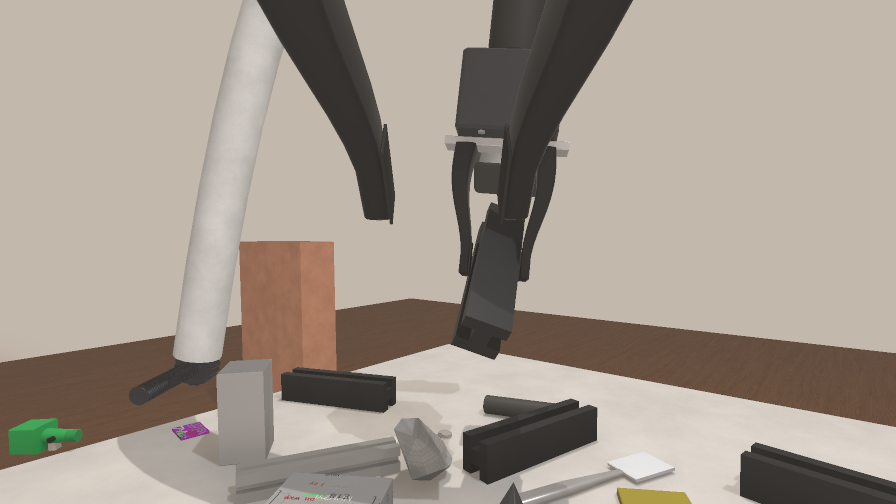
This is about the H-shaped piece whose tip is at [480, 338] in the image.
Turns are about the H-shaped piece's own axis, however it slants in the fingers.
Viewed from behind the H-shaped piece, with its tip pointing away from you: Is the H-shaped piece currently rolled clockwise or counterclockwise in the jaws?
Counterclockwise
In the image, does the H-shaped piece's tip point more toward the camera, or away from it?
Toward
